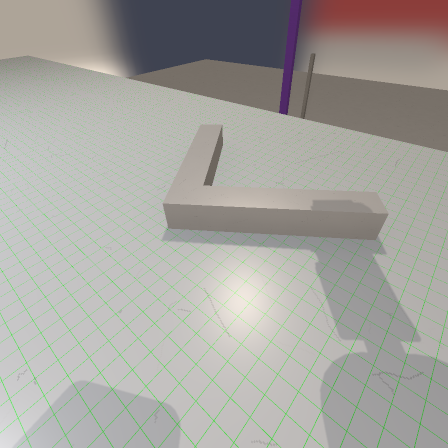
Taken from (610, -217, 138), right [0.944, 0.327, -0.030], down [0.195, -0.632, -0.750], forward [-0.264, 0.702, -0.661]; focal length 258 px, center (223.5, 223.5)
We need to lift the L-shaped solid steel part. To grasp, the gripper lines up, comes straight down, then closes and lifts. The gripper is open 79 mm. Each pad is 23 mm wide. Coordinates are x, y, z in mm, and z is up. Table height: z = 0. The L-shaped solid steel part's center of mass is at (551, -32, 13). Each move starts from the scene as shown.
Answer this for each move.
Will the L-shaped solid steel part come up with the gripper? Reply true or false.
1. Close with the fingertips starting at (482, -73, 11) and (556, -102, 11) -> false
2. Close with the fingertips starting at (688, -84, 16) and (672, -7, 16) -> false
